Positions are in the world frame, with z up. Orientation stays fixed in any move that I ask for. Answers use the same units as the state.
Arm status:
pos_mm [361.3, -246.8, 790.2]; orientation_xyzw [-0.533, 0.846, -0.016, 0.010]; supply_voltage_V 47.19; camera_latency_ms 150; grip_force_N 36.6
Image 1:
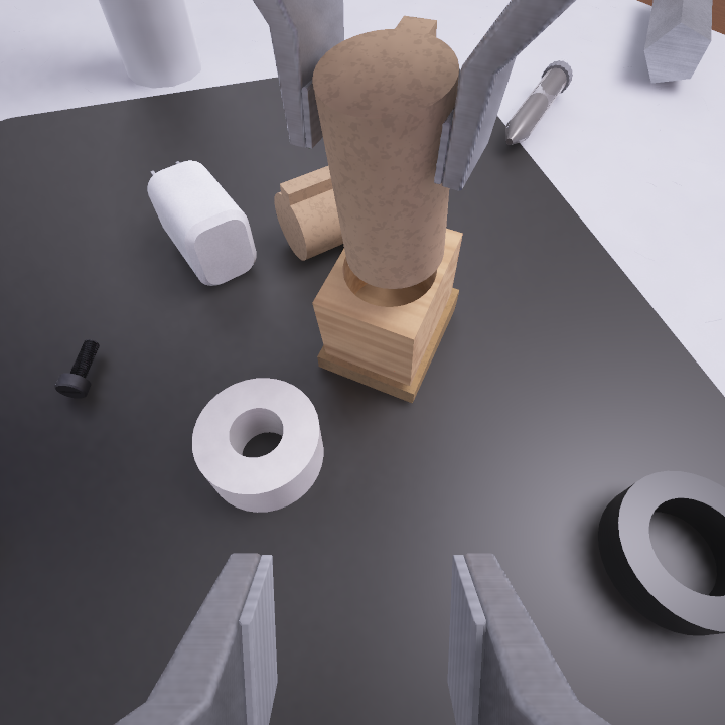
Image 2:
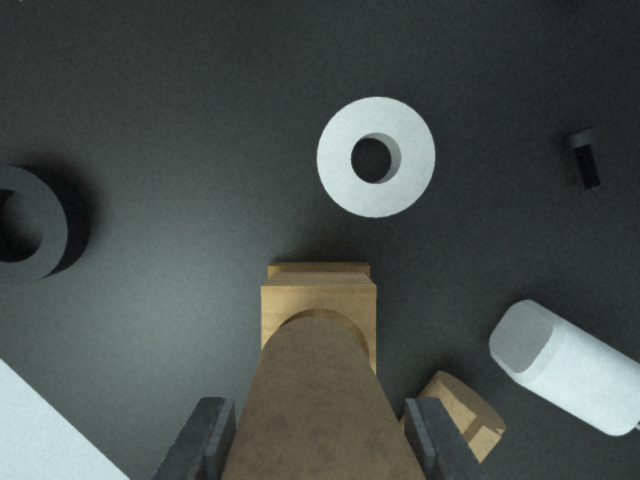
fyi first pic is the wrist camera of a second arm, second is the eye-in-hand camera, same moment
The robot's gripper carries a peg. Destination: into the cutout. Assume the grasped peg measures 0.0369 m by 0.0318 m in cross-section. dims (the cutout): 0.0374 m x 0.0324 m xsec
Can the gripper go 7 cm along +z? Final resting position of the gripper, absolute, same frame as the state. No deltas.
[361.3, -246.8, 860.2]
